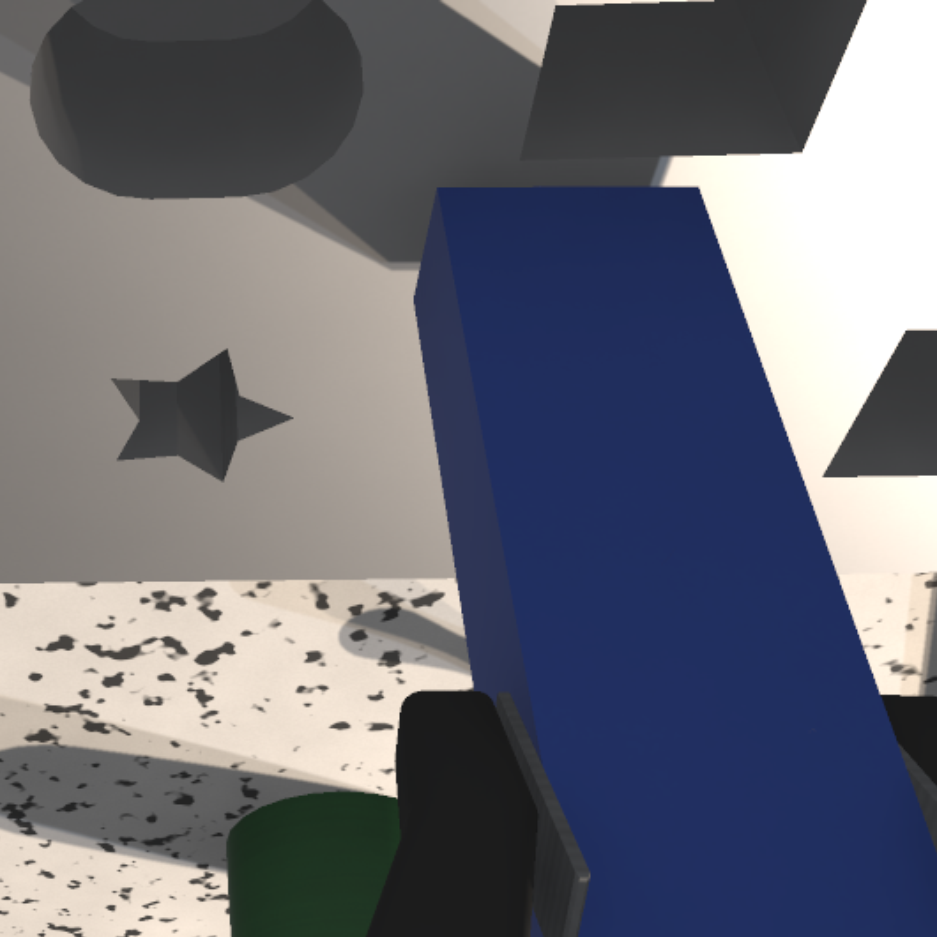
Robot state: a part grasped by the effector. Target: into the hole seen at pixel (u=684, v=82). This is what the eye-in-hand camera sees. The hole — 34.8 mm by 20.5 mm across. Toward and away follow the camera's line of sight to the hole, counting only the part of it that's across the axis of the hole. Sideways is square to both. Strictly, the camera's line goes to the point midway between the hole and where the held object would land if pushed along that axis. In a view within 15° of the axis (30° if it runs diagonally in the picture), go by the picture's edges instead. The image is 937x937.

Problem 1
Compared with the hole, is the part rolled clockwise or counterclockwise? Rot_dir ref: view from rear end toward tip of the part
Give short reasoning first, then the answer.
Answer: Across its tip, its midline runs from [424, 245] to [675, 245]
Matched to the hole, that would run from [424, 248] to [676, 242]
So it's rolled about 2° clockwise
So: clockwise
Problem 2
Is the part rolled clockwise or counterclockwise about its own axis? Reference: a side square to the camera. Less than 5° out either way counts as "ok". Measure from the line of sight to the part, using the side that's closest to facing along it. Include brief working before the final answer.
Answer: Across its tip, its midline runs from [424, 245] to [675, 245]
Square to the camera, that would run from [426, 285] to [680, 203]
So it's rolled about 24° clockwise
So: clockwise
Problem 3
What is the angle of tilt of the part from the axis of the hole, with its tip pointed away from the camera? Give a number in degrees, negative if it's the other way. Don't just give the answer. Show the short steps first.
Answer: Tip at [549, 245]
50 mm back along its center line: [624, 545]
If it were straight, that would be at [624, 545]
The difference has a component of 0.0 px closer to the camera
At about 5.47 px/mm, that's 0.0 / 5.47 = 0.0 mm
Its rear end leans asin(0.0 / 50) = 0° that way
So: 0
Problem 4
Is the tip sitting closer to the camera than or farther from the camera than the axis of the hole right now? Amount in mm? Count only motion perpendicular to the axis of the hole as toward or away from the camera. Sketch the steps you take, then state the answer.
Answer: Tip at [549, 245], hole at [684, 82]
Gap along the axis ≈ 4.0 mm
Pushed straight in, it lands at [544, 225]
Its miss has a component of 80.6 px farther from the camera
Scale that way ≈ 6.3 px/mm
Offset = 80.6 / 6.3 = 12.8 mm
So: farther, 12.8 mm
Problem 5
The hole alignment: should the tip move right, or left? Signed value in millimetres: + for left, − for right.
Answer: -20.0
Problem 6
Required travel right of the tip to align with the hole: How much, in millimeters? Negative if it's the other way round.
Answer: 20.0
